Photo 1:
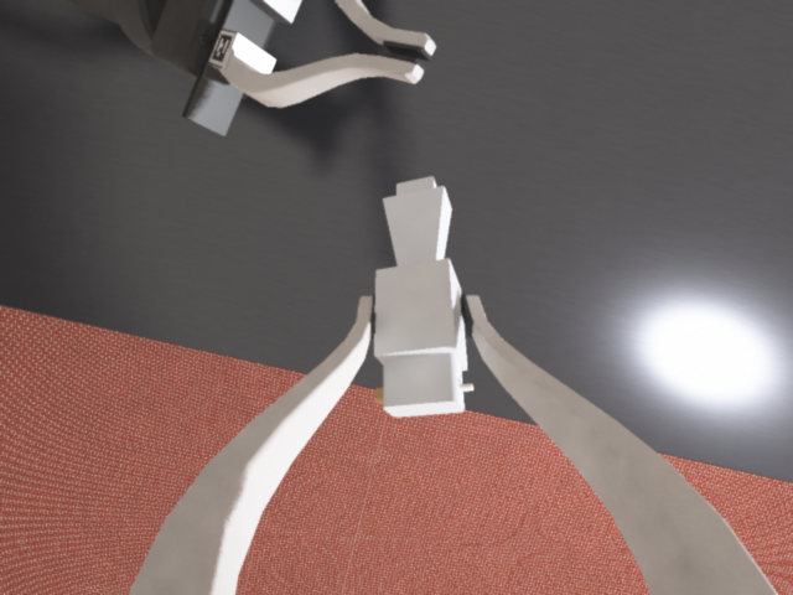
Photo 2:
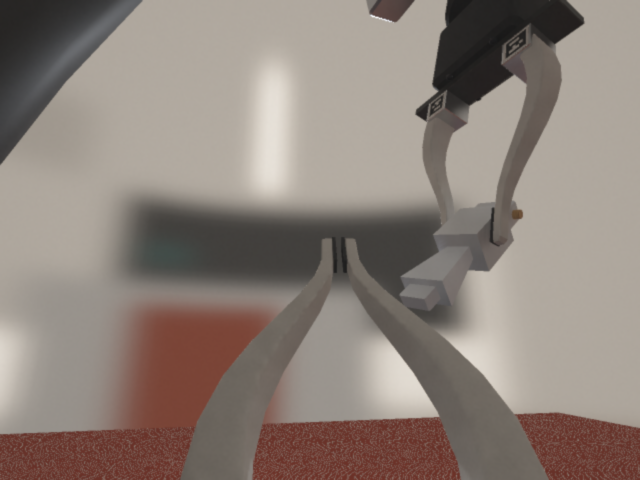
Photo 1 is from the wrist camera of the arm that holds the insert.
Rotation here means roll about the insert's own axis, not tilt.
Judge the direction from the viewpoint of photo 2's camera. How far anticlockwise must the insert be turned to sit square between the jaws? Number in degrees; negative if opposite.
+17

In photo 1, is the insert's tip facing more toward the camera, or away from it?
Away

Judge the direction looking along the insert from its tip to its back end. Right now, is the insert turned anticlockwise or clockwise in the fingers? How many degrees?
Clockwise, 17°
